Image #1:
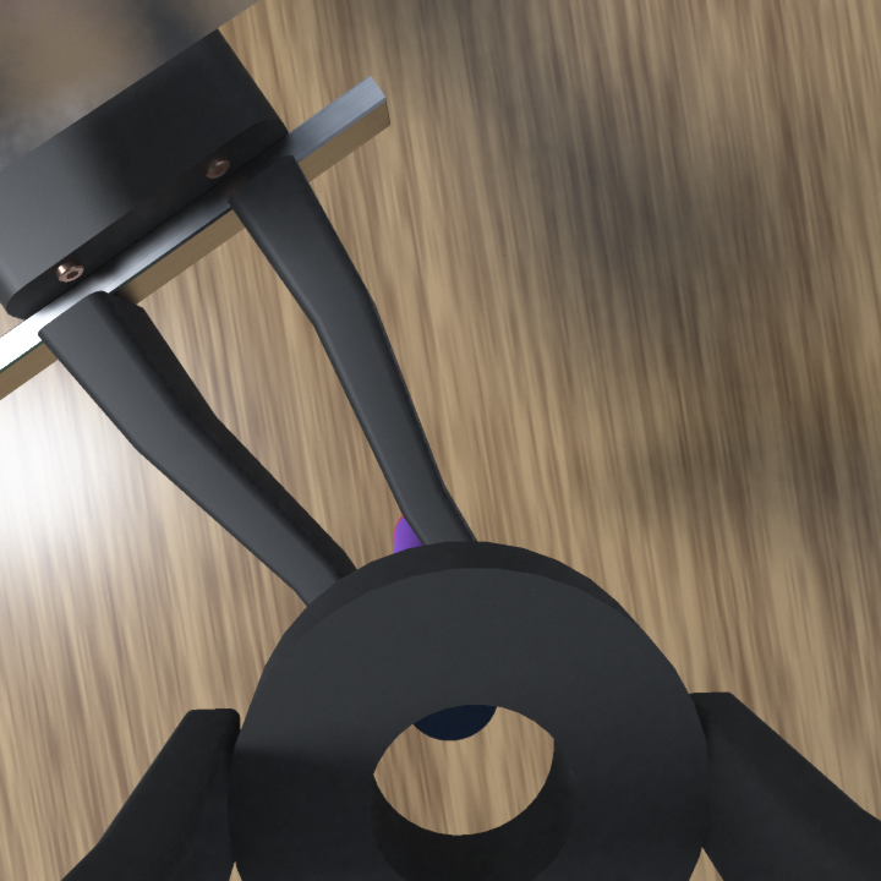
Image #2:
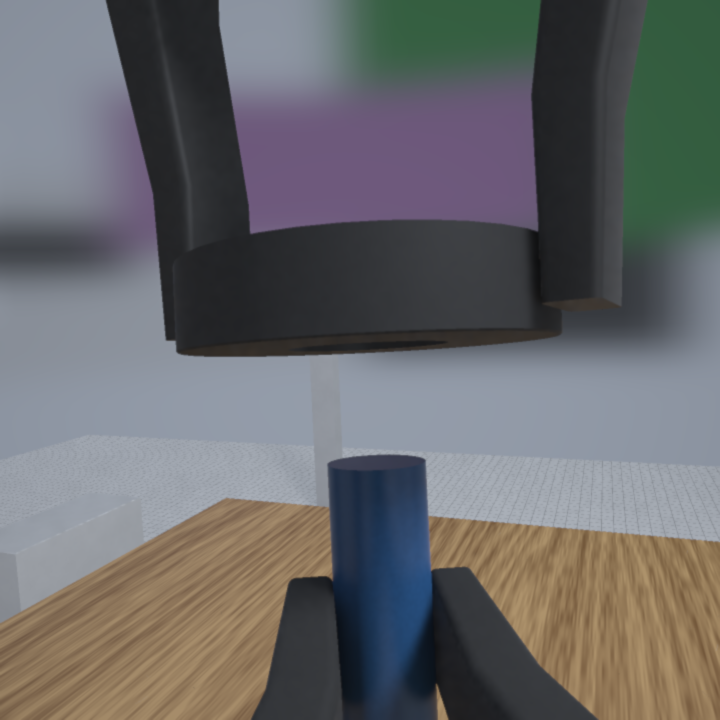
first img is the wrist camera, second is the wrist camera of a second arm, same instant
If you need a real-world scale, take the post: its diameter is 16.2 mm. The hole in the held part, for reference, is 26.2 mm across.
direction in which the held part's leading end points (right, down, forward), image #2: [0.05, 1.00, -0.03]
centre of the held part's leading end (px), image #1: (462, 749)
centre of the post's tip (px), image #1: (450, 694)
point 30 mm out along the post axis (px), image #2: (367, 279)
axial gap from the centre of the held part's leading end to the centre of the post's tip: 19.0 mm
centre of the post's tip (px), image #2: (376, 461)
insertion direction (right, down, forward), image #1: [-0.04, -0.11, 0.99]
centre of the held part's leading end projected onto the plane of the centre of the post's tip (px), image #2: (373, 462)

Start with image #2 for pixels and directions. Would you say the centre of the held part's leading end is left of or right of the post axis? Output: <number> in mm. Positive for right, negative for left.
-0.5
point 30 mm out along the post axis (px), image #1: (466, 795)

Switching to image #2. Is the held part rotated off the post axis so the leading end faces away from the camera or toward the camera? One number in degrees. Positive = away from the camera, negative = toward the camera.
-1.2
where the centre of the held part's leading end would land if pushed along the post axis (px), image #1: (452, 692)
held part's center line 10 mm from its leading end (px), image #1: (469, 788)
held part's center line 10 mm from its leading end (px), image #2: (364, 285)
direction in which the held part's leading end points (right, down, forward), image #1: [-0.05, -0.12, 0.99]
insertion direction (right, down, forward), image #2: [0.05, 1.00, -0.01]
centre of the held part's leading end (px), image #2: (367, 346)

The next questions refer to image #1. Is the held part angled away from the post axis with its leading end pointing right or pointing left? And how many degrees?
left, 0.5°

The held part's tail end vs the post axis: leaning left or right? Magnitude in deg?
right, 0.5°
